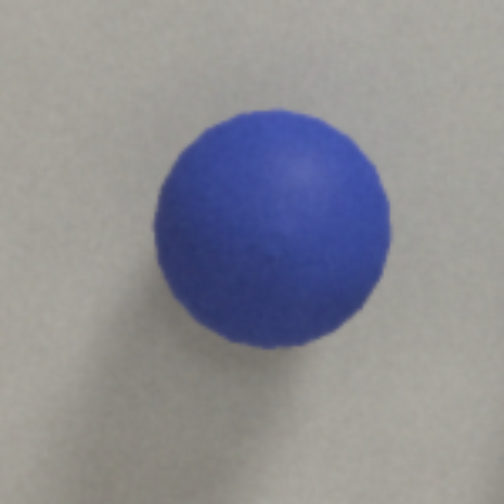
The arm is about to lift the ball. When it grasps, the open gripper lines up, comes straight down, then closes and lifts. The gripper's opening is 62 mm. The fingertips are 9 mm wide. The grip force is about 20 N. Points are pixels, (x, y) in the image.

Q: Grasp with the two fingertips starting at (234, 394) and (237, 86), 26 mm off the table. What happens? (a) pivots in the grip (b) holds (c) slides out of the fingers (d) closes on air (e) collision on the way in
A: b
